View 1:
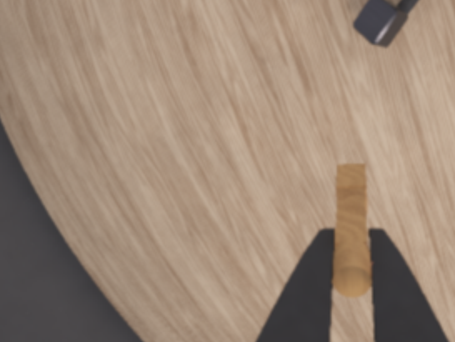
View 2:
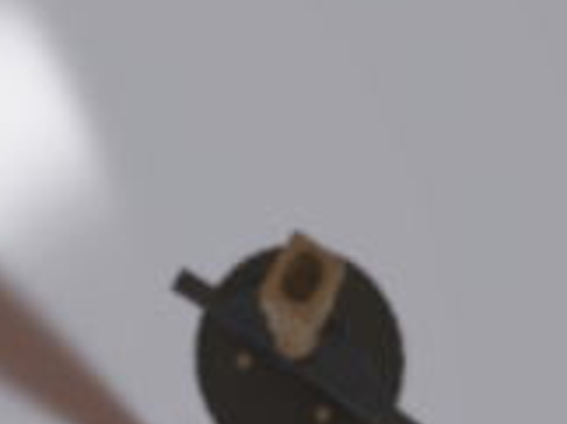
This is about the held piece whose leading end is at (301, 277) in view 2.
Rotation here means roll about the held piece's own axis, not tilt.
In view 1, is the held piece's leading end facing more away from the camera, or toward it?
Away
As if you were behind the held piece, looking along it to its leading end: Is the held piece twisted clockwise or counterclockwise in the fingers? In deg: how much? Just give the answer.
2° counterclockwise
